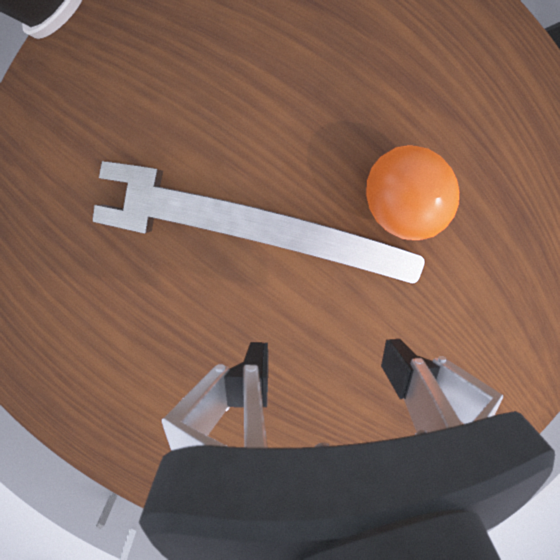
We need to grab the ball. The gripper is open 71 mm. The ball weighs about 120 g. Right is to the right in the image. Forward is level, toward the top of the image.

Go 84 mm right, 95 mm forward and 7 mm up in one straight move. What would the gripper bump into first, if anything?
Nothing
